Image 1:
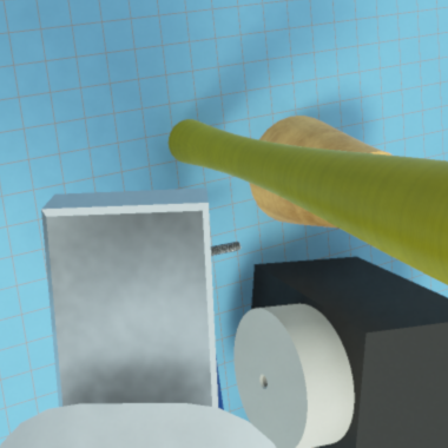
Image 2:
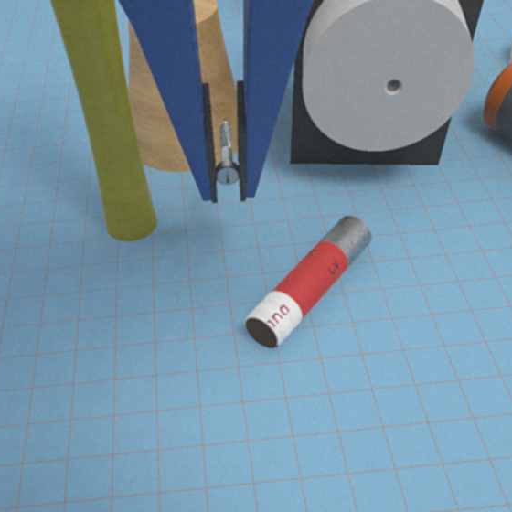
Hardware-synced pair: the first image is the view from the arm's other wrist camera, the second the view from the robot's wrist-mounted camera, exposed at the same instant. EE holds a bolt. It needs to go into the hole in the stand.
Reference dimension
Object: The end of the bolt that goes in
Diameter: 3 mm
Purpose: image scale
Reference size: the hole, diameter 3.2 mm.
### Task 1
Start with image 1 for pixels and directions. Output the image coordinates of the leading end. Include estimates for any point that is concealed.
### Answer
[238, 245]

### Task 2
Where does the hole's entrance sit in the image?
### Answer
[263, 381]

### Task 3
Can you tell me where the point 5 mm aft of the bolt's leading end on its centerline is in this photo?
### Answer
[224, 248]

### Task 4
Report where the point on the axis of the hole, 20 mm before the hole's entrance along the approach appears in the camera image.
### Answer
[206, 390]

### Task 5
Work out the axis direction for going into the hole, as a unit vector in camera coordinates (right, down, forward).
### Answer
[0.94, 0.01, 0.35]

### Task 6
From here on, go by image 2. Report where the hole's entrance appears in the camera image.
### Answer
[393, 87]

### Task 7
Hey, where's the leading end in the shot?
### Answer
[225, 126]

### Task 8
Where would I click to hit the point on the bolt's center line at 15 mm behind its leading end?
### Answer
[226, 160]

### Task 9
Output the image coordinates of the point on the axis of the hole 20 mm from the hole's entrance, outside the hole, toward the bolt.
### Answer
[400, 133]

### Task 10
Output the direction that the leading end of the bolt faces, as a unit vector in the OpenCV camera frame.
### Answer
[-0.01, -0.78, 0.63]

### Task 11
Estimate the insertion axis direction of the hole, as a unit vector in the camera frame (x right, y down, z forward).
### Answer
[0.10, -0.78, 0.61]

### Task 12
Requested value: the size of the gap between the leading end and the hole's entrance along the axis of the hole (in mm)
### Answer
9

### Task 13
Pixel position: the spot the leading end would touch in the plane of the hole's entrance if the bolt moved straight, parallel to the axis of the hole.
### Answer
[227, 107]

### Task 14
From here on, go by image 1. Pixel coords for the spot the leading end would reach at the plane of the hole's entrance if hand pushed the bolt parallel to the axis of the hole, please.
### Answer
[263, 244]

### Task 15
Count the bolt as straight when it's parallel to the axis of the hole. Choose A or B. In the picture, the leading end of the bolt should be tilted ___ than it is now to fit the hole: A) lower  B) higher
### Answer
A

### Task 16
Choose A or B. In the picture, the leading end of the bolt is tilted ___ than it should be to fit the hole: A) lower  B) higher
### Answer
B

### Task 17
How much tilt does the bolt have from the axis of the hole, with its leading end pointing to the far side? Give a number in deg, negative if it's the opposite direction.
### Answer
-3

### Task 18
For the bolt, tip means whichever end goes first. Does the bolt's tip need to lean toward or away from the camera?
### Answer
It needs to lean away from the camera.
